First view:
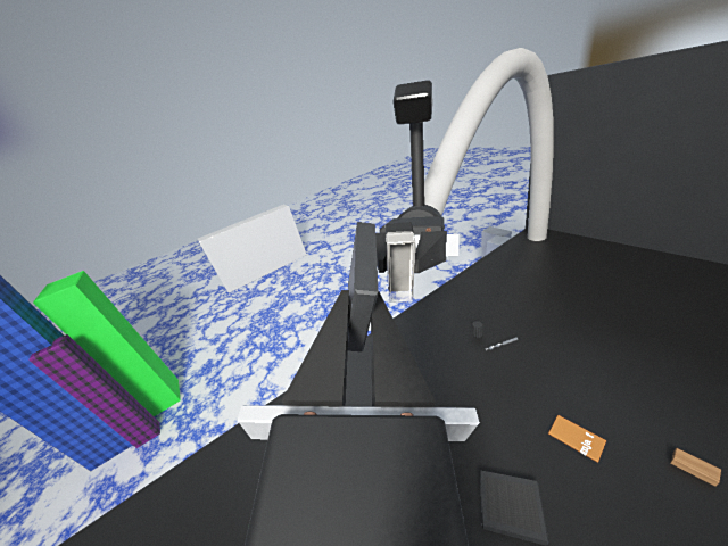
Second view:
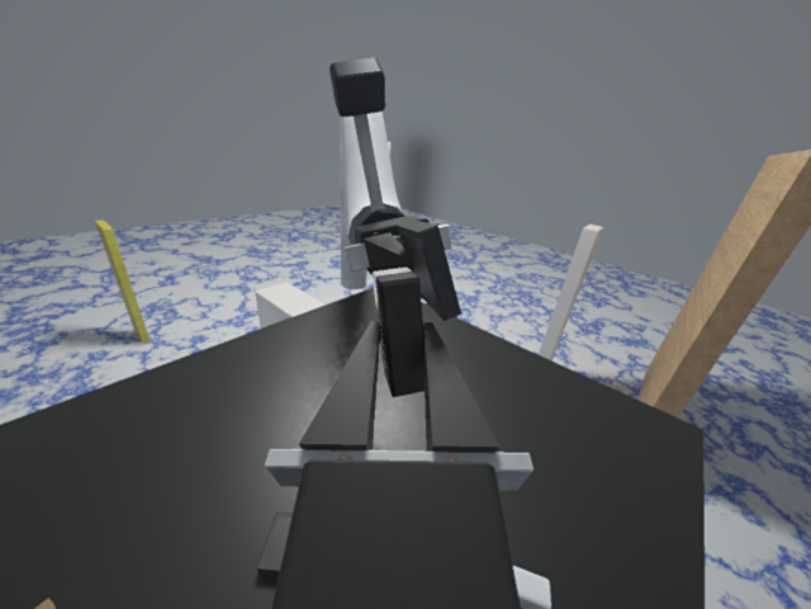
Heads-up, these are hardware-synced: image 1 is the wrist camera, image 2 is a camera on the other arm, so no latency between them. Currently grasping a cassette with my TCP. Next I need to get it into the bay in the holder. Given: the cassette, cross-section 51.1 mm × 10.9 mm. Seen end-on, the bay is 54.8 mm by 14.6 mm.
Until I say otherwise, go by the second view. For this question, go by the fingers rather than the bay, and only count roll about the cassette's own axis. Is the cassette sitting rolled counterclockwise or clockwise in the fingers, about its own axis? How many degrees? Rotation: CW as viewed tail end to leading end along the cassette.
7° clockwise
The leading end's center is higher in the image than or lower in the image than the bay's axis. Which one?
Higher
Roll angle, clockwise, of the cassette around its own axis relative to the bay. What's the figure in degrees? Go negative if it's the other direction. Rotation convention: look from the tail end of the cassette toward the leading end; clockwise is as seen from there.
13
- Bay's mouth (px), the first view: (401, 275)
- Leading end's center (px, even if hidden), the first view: (360, 254)
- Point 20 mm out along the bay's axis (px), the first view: (404, 296)
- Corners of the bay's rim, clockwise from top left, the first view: (390, 245), (412, 243), (410, 300), (391, 301)
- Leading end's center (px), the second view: (442, 276)
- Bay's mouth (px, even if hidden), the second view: (395, 323)
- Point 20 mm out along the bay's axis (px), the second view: (389, 311)
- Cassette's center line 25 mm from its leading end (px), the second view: (428, 267)
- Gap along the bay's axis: 0.5 mm
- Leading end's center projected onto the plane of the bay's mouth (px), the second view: (442, 276)
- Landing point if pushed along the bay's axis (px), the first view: (360, 253)
